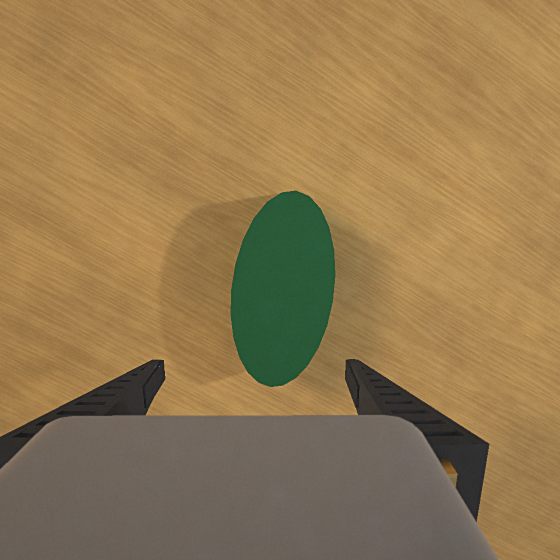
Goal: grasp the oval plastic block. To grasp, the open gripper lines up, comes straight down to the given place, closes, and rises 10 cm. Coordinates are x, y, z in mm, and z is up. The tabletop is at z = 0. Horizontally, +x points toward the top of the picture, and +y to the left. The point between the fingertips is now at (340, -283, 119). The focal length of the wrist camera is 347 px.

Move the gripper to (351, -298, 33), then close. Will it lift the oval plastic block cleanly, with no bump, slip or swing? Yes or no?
Yes

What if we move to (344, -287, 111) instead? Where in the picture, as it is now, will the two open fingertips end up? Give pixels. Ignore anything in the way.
(180, 353) and (352, 353)

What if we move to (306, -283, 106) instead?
(179, 419) and (336, 419)

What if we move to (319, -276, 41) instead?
(195, 341) and (311, 341)

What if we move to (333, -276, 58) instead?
(187, 331) and (314, 331)

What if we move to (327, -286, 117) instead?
(176, 393) and (349, 393)

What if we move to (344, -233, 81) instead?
(92, 329) and (237, 328)

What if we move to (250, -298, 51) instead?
(229, 441) and (342, 441)
